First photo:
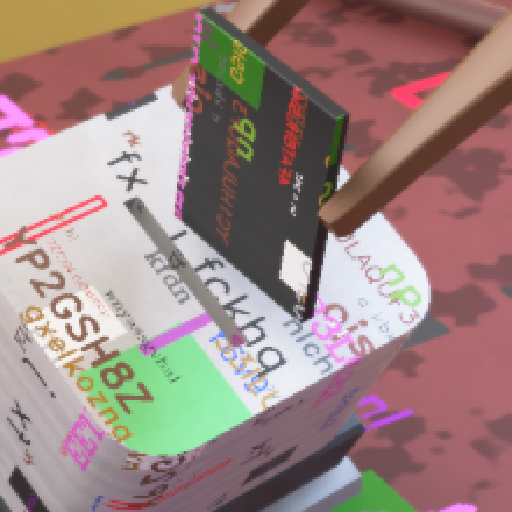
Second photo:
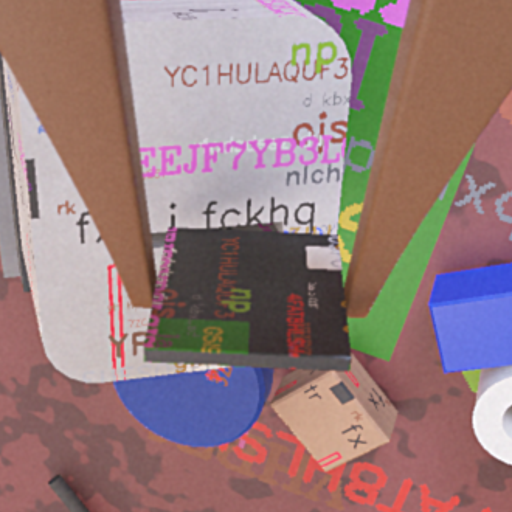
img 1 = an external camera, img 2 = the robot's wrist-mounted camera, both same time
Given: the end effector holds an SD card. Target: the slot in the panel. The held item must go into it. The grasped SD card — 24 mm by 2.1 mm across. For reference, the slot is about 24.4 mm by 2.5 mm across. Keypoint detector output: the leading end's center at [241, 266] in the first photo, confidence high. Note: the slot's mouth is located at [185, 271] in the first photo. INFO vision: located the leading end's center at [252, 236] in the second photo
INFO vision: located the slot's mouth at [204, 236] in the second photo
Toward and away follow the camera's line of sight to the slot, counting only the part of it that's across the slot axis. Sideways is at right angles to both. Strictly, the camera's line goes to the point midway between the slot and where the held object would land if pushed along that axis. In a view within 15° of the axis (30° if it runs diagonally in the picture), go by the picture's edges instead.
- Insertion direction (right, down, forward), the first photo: [-0.26, 0.52, 0.81]

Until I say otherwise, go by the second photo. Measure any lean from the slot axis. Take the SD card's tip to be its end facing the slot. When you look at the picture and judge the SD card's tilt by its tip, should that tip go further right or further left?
The tip should go further left.

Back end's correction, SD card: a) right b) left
a

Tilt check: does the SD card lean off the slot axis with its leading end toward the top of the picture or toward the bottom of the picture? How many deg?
1° up
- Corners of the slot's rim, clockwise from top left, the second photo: [122, 235], [283, 221], [282, 236], [123, 251]
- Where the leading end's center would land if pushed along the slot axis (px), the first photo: [224, 295]
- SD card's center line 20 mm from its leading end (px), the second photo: [249, 307]

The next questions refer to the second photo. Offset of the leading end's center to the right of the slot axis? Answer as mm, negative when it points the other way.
+5

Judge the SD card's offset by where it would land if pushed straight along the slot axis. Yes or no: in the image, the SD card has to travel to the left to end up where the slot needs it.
Yes
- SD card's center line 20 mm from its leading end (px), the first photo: [259, 141]

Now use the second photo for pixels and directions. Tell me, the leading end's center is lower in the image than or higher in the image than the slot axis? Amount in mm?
2 mm higher

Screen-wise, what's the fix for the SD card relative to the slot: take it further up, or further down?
Take it further down on the screen.
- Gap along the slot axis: 7 mm
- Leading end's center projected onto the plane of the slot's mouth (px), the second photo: [239, 217]
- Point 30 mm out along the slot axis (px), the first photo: [261, 131]

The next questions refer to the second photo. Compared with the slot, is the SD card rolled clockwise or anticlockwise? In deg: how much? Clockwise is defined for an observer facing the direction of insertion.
0°
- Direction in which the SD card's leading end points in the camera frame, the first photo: [-0.06, 0.72, 0.69]
